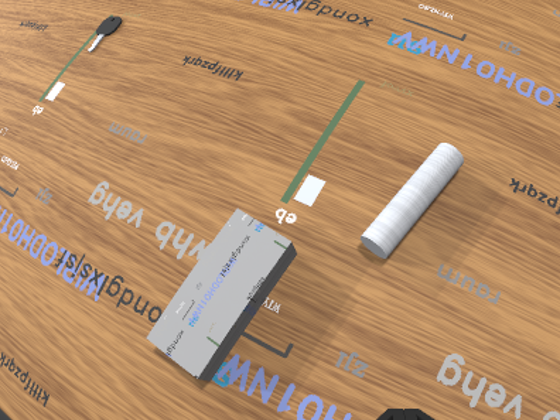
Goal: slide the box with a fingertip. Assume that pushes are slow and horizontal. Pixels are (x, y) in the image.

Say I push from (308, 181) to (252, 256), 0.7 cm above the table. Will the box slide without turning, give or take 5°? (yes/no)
yes
